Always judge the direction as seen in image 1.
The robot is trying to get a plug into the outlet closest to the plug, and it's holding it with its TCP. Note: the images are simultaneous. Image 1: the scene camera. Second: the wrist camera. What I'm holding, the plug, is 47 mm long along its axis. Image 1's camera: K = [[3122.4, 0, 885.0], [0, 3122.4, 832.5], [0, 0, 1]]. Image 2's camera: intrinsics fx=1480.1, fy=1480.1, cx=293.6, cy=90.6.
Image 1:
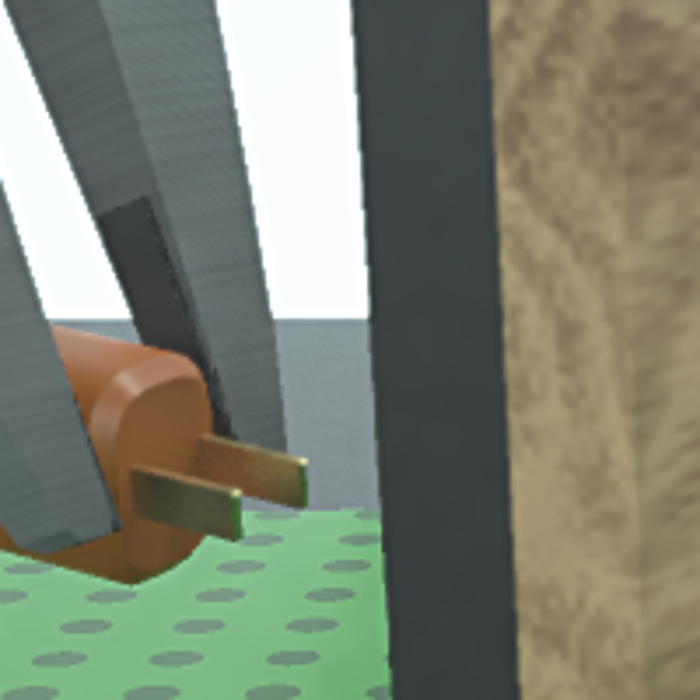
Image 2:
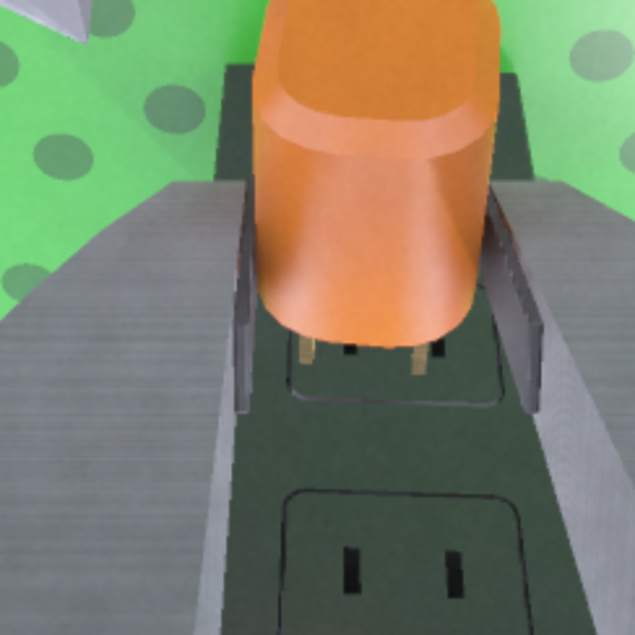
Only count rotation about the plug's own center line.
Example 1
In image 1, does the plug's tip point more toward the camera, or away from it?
Toward
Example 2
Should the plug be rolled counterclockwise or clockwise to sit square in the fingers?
Clockwise
